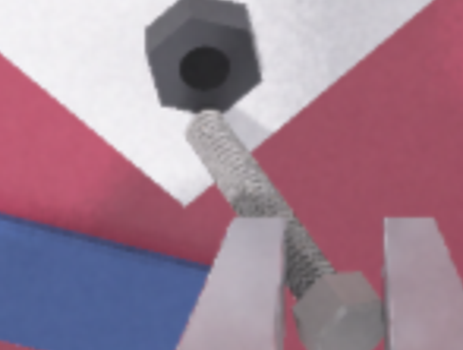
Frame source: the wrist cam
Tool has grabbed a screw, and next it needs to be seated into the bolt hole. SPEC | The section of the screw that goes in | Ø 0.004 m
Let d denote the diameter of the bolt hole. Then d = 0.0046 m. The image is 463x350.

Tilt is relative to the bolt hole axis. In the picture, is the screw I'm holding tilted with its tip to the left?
Yes

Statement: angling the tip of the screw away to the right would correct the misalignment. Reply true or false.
true

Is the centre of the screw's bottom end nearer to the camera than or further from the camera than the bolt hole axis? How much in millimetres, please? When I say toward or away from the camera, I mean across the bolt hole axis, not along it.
further, 4.9 mm

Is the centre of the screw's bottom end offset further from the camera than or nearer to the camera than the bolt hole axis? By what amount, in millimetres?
further, 4.9 mm

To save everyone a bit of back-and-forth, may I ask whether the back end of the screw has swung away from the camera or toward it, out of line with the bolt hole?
Away

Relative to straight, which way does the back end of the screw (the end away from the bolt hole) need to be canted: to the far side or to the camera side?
Camera side
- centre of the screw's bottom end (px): (203, 126)
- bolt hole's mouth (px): (204, 68)
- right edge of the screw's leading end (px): (223, 119)
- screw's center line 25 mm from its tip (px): (334, 312)
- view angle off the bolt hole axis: 32 deg
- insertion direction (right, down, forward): [-0.11, -0.37, 0.92]
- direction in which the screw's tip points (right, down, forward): [-0.47, -0.41, 0.78]
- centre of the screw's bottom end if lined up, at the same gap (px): (205, 79)
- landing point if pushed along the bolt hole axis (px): (202, 115)
